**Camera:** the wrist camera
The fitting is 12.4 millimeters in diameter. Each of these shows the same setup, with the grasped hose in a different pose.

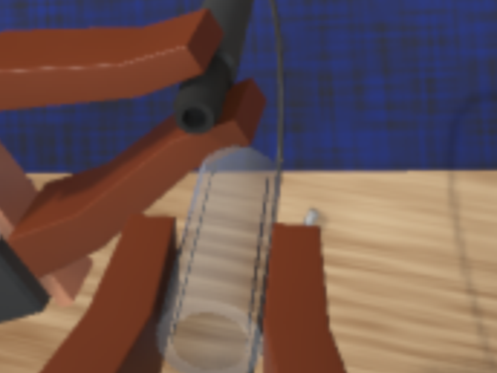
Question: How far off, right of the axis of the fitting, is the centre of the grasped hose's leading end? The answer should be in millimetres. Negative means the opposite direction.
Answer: 13.3
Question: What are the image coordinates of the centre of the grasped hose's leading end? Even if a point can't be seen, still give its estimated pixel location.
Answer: (239, 180)

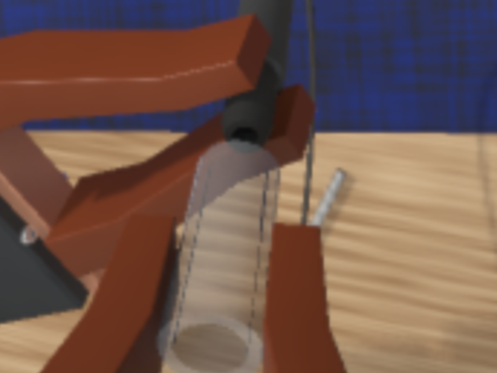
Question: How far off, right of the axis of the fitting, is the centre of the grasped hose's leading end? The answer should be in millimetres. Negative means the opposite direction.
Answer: -0.1
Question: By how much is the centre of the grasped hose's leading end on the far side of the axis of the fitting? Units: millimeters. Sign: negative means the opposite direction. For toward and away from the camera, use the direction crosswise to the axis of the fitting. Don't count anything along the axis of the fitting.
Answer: -0.1
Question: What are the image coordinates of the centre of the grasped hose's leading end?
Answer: (238, 172)

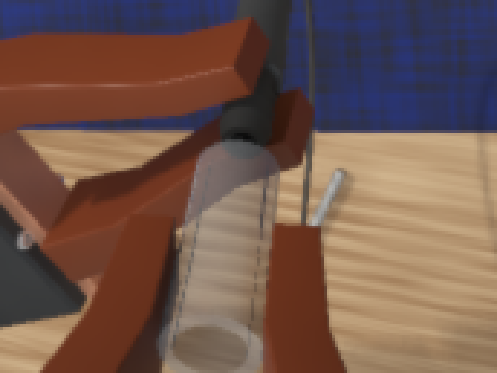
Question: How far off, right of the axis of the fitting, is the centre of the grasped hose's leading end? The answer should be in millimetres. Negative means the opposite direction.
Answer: 0.0
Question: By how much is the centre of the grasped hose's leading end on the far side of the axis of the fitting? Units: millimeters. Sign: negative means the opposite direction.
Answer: 0.0
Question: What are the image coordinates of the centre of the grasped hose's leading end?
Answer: (238, 171)

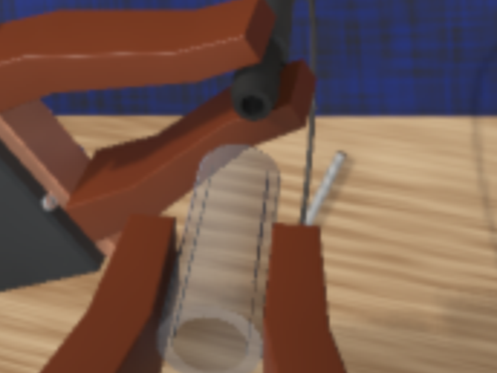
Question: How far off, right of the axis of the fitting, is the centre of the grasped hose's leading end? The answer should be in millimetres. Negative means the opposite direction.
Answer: -0.3
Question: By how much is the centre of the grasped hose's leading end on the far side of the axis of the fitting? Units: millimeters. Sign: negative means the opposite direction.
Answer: -2.7
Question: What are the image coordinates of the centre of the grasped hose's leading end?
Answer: (239, 176)

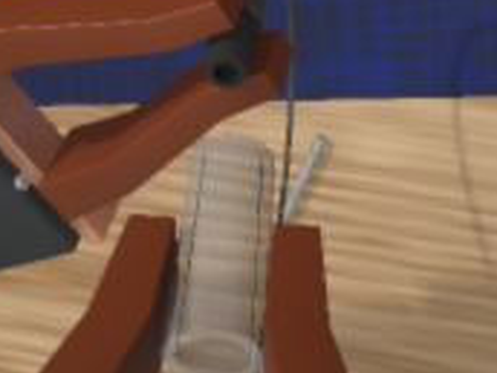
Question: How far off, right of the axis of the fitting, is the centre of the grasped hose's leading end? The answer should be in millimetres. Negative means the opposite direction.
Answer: 4.5
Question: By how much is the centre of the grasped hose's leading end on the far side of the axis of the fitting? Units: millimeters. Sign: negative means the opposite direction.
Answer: 1.2
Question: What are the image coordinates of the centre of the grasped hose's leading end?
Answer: (233, 160)

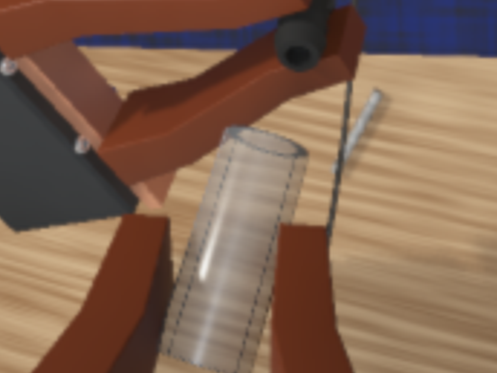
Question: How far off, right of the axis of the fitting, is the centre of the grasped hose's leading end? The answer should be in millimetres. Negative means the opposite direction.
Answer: -3.9
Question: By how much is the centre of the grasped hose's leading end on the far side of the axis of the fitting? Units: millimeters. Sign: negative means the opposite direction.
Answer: 2.4
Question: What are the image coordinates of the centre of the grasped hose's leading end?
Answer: (267, 142)

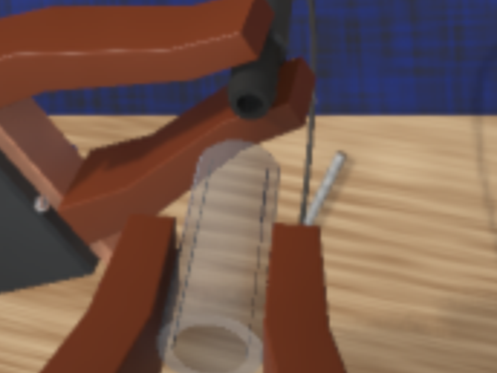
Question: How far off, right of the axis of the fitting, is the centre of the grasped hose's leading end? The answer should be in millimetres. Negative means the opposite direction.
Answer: 0.0
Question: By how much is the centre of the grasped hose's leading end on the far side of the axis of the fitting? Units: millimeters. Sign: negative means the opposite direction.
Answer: 0.0
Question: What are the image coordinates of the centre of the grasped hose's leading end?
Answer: (238, 171)

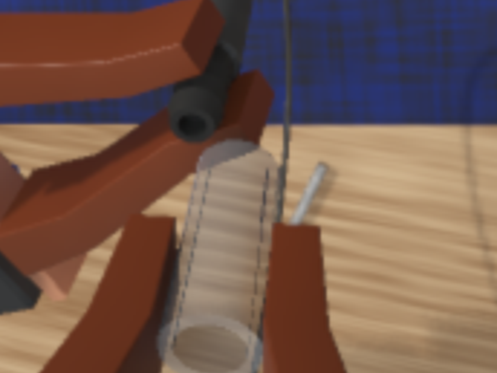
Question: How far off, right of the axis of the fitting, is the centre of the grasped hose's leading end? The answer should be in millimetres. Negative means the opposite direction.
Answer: 11.7
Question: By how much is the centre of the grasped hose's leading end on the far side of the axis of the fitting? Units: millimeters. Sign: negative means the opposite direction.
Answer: 8.4
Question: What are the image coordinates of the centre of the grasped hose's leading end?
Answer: (238, 171)
